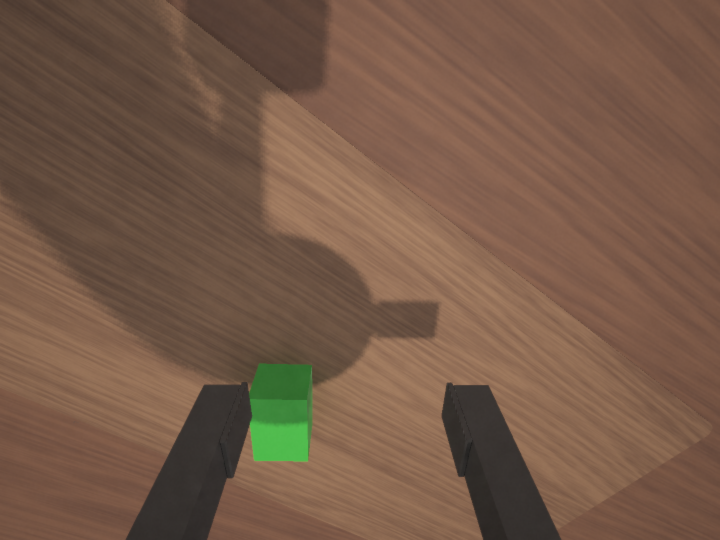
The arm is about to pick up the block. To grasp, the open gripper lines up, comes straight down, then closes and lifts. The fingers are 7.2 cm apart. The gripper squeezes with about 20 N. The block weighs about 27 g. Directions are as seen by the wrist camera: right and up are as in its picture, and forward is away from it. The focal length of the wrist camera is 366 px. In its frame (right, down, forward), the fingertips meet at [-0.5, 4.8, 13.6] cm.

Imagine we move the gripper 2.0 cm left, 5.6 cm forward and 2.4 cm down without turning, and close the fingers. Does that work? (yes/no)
yes

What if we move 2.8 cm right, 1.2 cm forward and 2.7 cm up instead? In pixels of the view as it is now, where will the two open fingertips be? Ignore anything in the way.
[328, 320] and [505, 321]

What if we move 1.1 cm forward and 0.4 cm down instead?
[258, 400] and [437, 400]

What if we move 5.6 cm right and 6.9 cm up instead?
[400, 211] and [591, 214]

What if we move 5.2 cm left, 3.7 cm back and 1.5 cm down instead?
[15, 502] and [284, 500]
